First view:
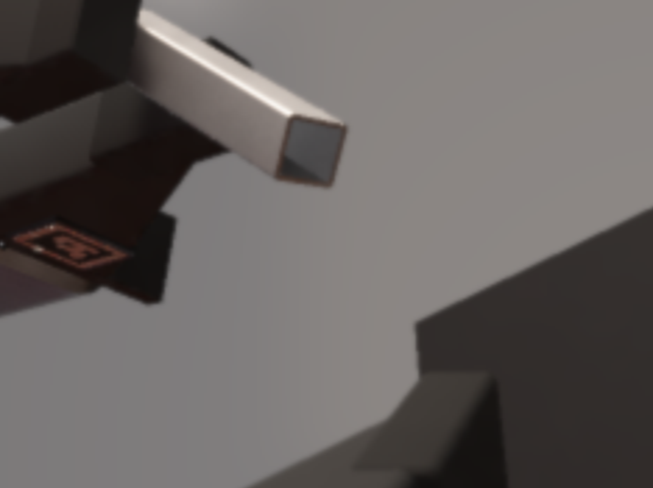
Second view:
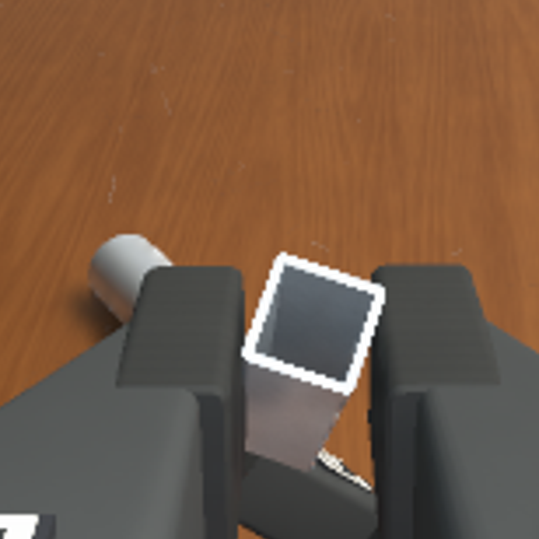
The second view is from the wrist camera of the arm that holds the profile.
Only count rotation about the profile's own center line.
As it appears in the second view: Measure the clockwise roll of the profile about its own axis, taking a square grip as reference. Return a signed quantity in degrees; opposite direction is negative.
19.0
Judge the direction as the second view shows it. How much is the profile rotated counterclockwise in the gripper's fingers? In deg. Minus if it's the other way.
-19.0
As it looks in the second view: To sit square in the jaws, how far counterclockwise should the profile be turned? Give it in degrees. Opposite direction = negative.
19.0
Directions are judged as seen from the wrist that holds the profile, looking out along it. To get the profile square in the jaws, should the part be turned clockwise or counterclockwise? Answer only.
counterclockwise
